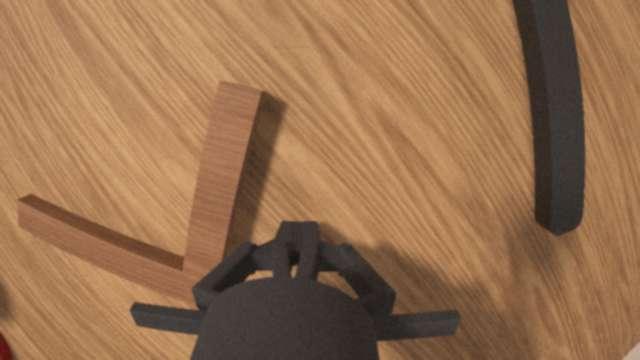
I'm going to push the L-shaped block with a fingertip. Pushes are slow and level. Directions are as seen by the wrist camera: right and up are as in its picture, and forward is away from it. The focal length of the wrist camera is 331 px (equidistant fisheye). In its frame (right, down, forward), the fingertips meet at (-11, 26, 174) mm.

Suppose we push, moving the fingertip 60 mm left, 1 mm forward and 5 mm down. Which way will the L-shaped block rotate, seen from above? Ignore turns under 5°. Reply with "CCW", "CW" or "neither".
neither
